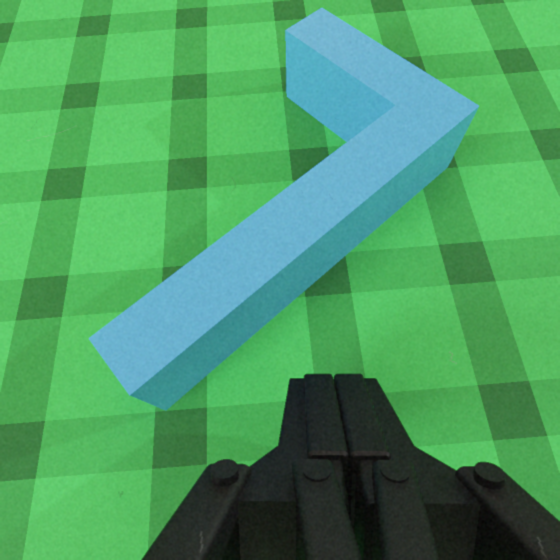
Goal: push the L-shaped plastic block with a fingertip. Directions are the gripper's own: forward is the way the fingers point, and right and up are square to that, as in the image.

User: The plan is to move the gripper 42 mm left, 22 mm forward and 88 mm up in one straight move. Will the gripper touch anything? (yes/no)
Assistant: yes
